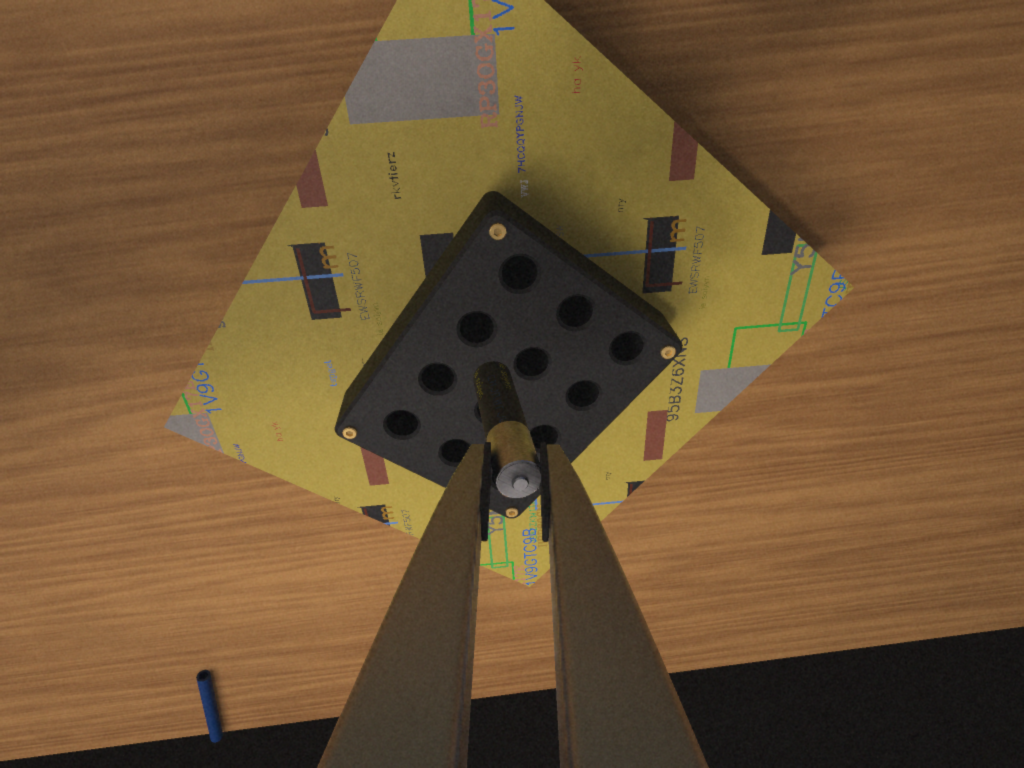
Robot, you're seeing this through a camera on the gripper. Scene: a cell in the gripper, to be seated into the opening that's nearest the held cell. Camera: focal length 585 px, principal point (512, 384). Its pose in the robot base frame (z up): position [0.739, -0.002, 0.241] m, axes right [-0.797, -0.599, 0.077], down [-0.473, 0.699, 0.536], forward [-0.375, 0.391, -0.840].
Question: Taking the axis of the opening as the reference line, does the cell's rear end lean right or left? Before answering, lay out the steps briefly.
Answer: Tip at (491, 377)
30 mm back along its center line: (509, 441)
If it were straight, that would be at (497, 444)
The difference has a component of 11.3 px right
At about 4.27 px/mm, that's 11.3 / 4.27 = 2.6 mm
Its rear end leans asin(2.6 / 30) = 5° that way, so its tip points left
Answer: Right
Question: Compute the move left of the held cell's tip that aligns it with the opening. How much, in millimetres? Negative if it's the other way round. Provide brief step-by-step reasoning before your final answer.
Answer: Tip at (491, 377), opening at (476, 329)
Gap along the axis ≈ 40.2 mm
Pushed straight in, it lands at (486, 313)
Its miss has a component of 10.3 px right
Scale that way ≈ 2.97 px/mm
Offset = 10.3 / 2.97 = 3.5 mm
Answer: 3.5
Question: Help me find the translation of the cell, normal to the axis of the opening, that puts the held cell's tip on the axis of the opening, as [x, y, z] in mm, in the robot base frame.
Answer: [-0.8, 6.5, 0.0]
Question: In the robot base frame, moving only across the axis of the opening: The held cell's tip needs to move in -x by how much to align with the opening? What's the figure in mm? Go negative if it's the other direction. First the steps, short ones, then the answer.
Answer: Move right ≈ -3.5 mm, along [-0.78, -0.63, 0.00]
Move away from the camera ≈ 5.5 mm, along [-0.63, 0.78, 0.00]
x: -3.5 × -0.78 + 5.5 × -0.63 = -0.7 mm
Answer: 0.7
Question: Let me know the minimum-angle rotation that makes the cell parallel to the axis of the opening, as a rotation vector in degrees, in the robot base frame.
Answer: [-4, 3, 0]
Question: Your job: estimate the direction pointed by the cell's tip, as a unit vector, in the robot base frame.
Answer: [0.06, 0.07, -1.00]
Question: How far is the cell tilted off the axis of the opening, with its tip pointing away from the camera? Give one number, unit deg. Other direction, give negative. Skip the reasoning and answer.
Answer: 1
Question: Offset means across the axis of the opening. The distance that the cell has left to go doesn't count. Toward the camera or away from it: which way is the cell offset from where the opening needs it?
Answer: Toward
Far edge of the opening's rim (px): (478, 344)
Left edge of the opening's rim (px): (459, 330)
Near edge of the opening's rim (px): (475, 313)
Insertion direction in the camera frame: [-0.08, -0.54, 0.84]
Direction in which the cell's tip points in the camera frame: [-0.16, -0.51, 0.84]
